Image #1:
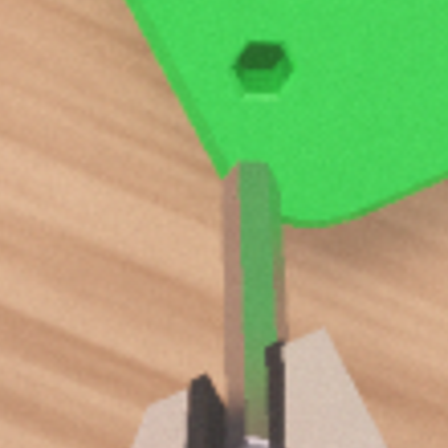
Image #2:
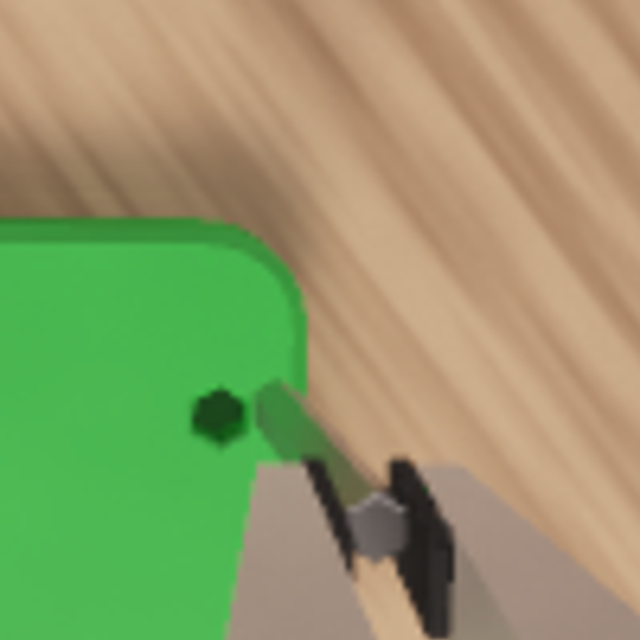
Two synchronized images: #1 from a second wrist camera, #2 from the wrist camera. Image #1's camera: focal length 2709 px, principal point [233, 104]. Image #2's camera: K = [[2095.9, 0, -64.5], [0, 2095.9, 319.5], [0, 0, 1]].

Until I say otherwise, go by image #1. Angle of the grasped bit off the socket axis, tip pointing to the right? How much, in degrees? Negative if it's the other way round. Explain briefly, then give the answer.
Tip at [250, 182]
30 mm back along its center line: [257, 355]
If it were straight, that would be at [271, 349]
The difference has a component of 14.8 px to the left
At about 12.82 px/mm, that's 14.8 / 12.82 = 1.2 mm
Its rear end leans asin(1.2 / 30) = 2° that way, so its tip points to the right
Answer: 2
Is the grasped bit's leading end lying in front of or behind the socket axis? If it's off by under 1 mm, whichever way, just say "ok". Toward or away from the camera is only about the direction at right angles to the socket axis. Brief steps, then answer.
Image #1: tip at [250, 182], socket at [263, 70]
Image #2: tip at [275, 405], socket at [219, 416]
Let g be the gap along the axis, d the offset away from image #1's camera, and s the offset to the right in image #1
s ≈ -2.5 mm
In image #1 it looks 9.5 mm out along the axis: 0.4 g + 0.92 d + 0.01 s = 9.5
In image #2 it looks 1.1 mm out along the axis: 0.21 g - 0.72 d - 0.67 s = 1.1
Solving: g = 13.2 mm, d = 4.6 mm
Answer: Behind
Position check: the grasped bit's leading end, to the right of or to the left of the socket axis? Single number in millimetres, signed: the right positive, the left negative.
-2.5
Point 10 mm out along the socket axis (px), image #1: [270, 115]
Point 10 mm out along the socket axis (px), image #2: [229, 437]
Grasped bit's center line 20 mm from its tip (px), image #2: [313, 451]
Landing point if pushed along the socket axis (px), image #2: [260, 380]
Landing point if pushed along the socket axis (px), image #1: [242, 120]
